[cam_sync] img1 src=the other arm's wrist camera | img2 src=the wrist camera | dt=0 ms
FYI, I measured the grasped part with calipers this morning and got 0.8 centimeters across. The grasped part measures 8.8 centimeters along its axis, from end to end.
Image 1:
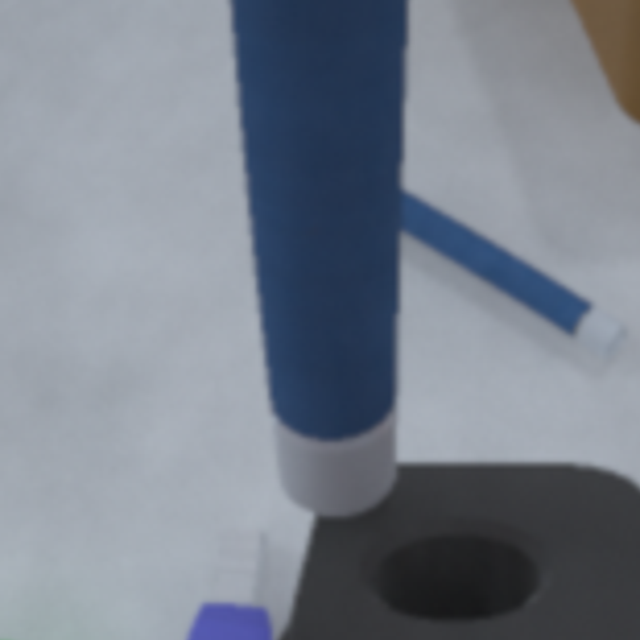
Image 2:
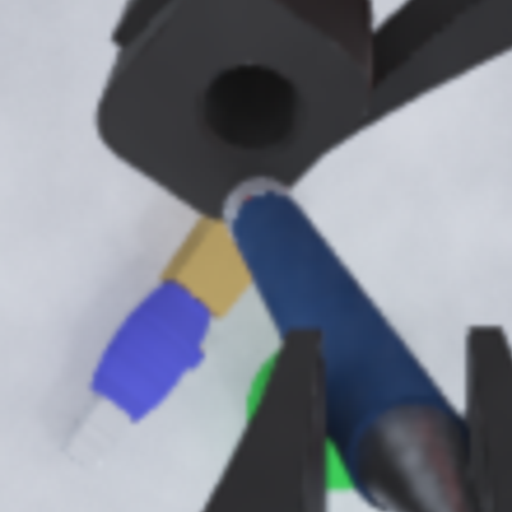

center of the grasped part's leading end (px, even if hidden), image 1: (338, 477)
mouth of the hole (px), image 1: (456, 565)
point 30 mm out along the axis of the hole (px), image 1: (451, 77)
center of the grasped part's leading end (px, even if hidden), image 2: (258, 211)
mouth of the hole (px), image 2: (250, 111)
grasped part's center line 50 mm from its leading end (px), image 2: (345, 350)
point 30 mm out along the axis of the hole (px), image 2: (222, 276)
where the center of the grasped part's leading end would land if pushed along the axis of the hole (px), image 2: (260, 202)
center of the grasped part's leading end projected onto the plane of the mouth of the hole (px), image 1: (339, 501)

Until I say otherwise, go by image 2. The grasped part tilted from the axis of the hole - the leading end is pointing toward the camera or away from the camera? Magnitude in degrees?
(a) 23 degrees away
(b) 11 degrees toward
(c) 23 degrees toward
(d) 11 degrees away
a

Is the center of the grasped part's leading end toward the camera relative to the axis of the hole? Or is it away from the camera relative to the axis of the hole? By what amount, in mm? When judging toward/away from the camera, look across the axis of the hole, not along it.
away, 11.5 mm

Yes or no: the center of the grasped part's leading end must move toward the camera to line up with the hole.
yes

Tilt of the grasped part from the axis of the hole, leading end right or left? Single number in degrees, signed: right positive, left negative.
-9

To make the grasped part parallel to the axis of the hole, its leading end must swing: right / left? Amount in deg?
right, 9 degrees

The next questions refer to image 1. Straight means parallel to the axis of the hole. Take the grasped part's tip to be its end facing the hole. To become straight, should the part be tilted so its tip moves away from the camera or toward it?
It should be tilted so its tip moves toward the camera.

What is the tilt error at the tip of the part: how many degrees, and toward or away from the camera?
25° away from the camera
